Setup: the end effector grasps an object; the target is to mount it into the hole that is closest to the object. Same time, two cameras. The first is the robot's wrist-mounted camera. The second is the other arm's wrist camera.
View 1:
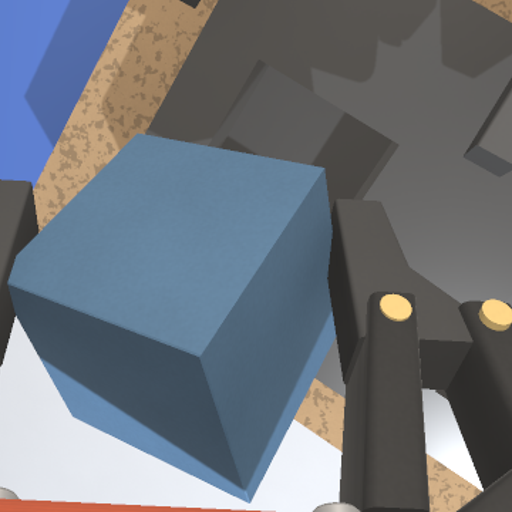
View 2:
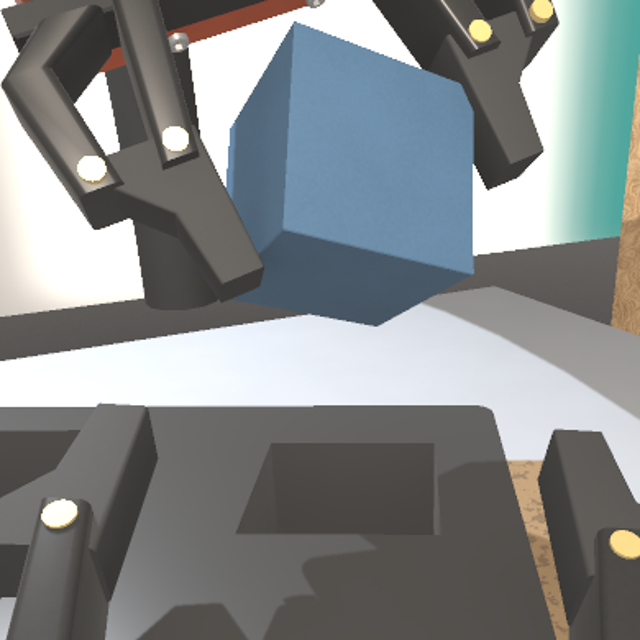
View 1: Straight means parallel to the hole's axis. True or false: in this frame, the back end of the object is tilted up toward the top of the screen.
False
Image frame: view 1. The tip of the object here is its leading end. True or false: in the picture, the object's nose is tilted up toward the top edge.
True
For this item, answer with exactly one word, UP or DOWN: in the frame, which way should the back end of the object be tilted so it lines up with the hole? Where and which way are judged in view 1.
UP
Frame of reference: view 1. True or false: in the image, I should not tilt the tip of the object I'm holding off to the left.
False
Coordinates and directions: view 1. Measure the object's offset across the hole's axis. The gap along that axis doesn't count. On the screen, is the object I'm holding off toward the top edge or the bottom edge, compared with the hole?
bottom
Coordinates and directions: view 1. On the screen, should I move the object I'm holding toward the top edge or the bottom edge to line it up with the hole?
top
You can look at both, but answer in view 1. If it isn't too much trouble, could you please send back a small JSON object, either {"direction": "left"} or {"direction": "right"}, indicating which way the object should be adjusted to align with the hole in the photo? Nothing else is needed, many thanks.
{"direction": "right"}
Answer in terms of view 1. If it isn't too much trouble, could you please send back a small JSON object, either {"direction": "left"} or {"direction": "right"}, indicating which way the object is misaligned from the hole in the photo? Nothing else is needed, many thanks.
{"direction": "left"}
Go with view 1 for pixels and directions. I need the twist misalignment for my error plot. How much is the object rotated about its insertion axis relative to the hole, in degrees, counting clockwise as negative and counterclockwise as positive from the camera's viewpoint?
30°
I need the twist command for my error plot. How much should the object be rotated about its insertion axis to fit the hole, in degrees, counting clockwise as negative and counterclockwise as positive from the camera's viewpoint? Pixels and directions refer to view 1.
-30°
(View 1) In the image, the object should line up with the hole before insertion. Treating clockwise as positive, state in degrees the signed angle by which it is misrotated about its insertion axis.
-30°
